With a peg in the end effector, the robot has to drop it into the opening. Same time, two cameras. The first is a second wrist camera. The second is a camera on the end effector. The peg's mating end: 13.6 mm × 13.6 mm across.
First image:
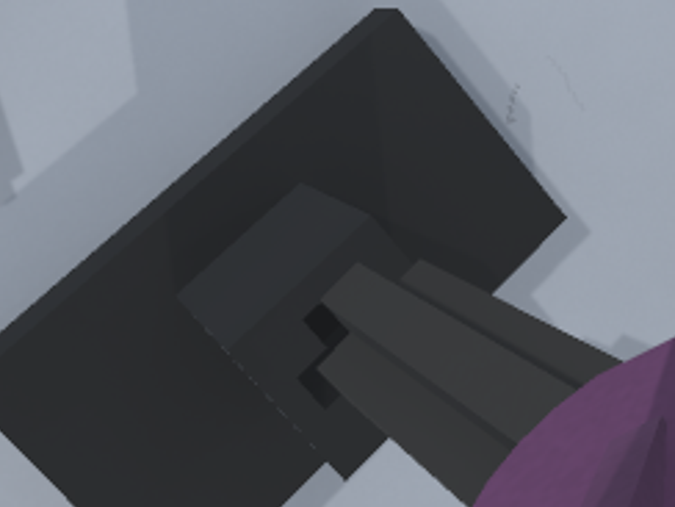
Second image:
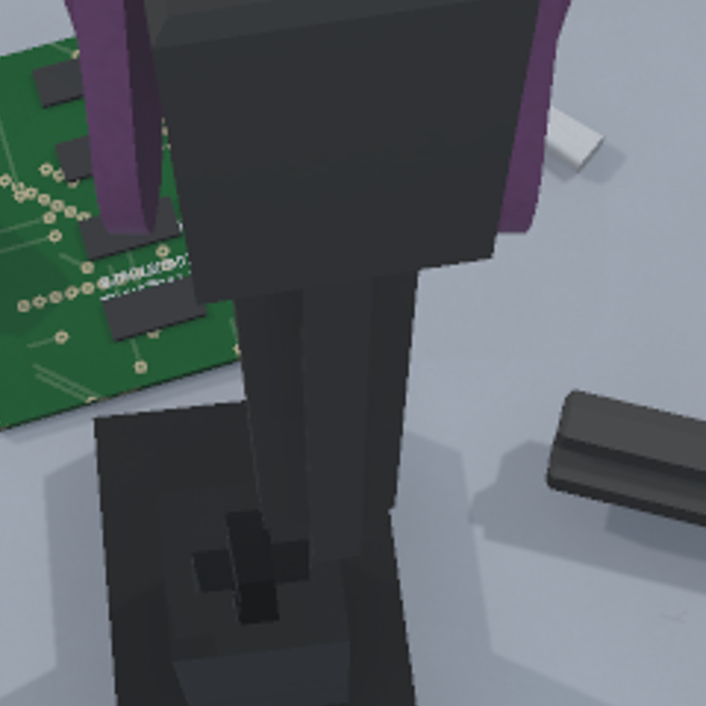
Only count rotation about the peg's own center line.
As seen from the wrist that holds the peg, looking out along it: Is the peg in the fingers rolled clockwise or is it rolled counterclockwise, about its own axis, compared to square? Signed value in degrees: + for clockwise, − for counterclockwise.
-10
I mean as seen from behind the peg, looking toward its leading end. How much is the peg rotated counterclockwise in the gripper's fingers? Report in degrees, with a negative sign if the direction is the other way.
10
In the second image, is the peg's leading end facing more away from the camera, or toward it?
Away
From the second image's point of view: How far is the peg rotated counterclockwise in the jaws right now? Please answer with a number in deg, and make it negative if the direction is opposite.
10
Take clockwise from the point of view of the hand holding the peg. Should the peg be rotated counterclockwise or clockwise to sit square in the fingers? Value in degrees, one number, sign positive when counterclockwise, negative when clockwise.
-10
